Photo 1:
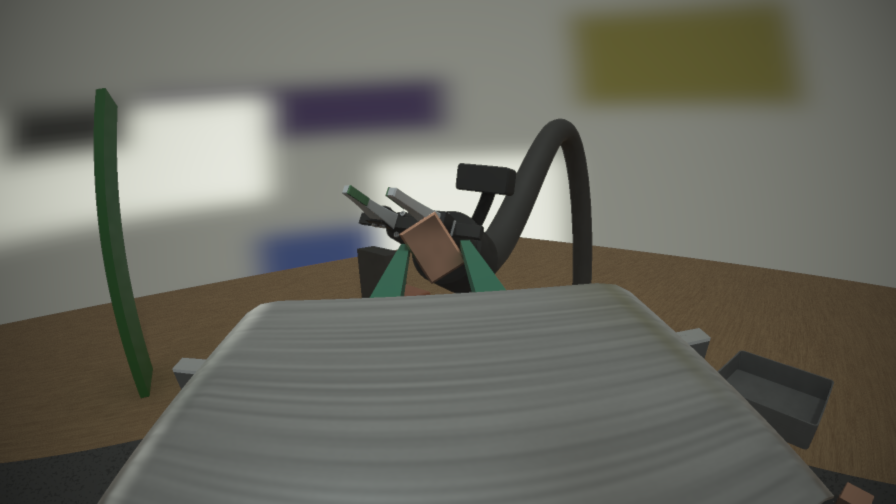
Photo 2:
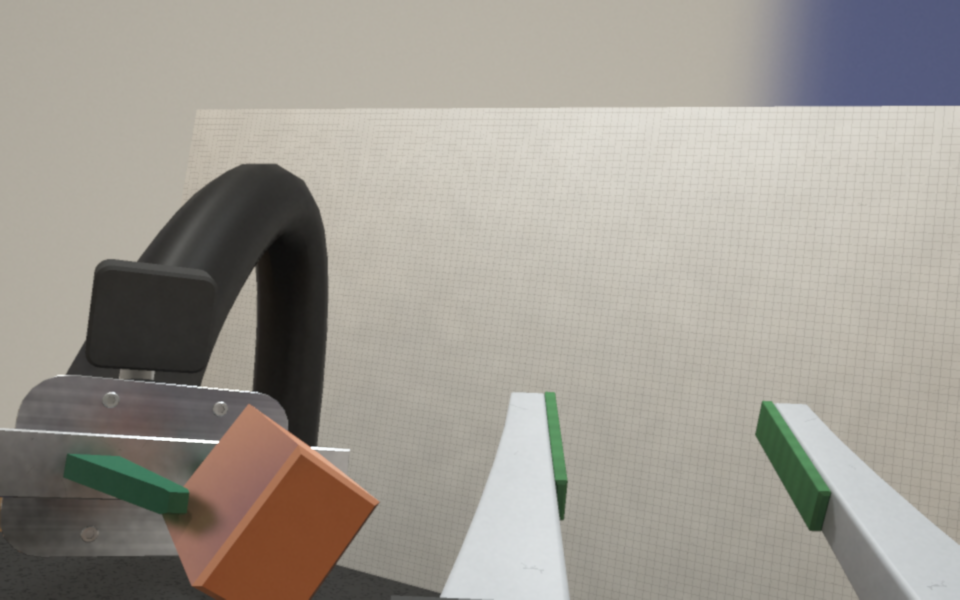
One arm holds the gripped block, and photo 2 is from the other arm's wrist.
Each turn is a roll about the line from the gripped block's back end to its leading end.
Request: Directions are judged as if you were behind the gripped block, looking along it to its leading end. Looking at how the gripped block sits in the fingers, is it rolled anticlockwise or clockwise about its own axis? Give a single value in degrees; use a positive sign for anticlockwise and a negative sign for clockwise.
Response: +29
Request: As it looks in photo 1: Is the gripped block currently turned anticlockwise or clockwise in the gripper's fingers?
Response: anticlockwise
